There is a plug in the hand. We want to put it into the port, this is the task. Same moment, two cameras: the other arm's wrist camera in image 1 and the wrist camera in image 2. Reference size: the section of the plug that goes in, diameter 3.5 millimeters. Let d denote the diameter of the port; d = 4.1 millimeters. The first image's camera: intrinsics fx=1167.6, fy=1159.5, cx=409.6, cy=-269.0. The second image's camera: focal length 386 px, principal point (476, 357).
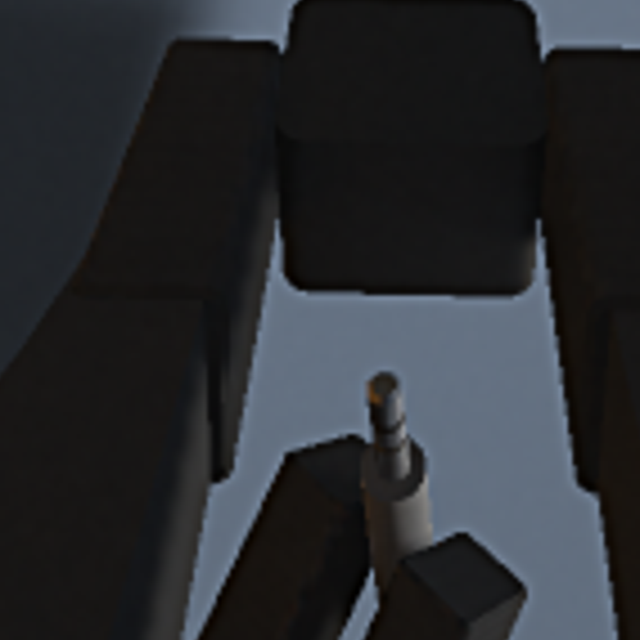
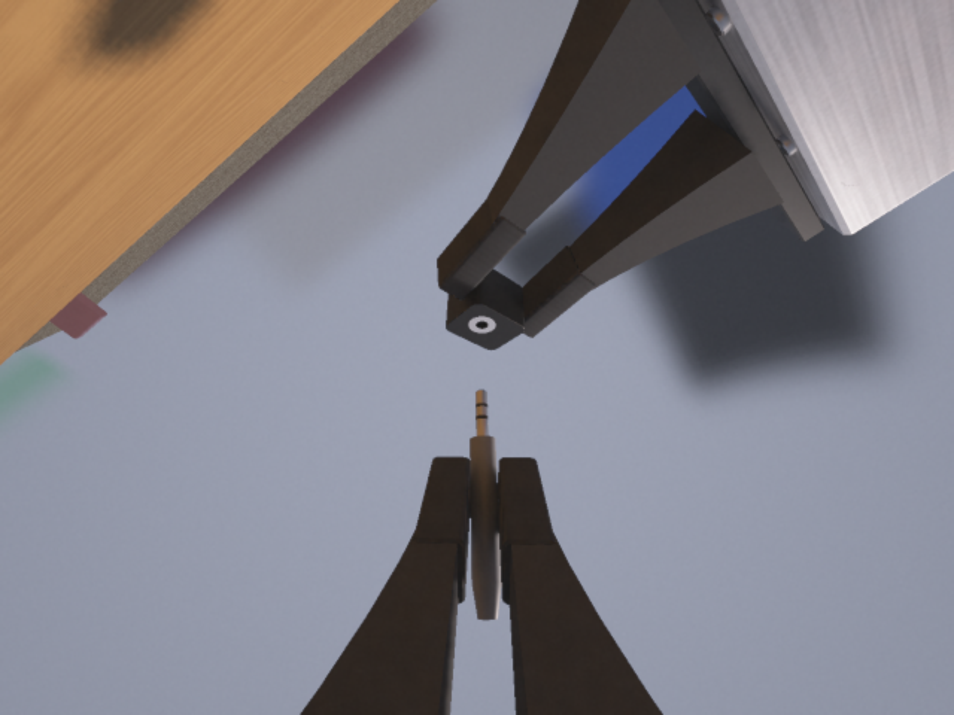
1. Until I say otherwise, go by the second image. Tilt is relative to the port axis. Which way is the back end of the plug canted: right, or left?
It's canted right.

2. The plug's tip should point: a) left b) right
b

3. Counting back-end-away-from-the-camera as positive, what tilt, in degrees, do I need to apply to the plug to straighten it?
-4 degrees

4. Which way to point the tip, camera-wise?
Away from the camera.
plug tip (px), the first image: (383, 385)
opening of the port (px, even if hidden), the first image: (383, 219)
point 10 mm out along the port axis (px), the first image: (382, 294)
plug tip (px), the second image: (481, 391)
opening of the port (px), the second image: (482, 324)
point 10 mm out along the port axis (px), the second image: (481, 351)
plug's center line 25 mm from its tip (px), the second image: (483, 481)
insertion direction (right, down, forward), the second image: [0.02, -0.85, 0.53]
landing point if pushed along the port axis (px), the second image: (481, 325)
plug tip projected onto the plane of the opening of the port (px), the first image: (385, 217)

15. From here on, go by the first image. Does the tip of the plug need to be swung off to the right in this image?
Yes.

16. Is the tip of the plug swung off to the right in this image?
No.
